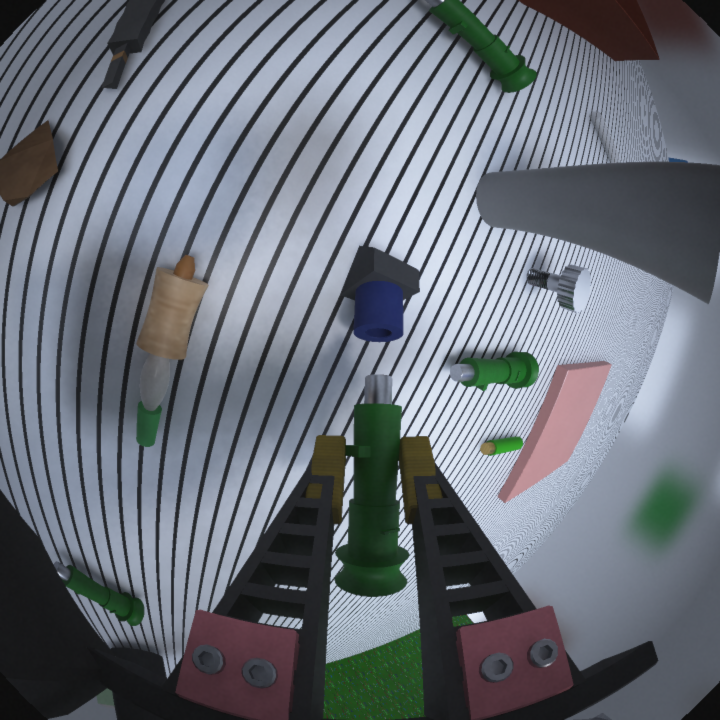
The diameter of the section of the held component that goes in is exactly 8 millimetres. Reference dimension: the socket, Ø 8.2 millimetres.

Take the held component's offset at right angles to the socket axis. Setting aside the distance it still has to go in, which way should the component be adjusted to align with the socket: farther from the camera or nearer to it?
Farther
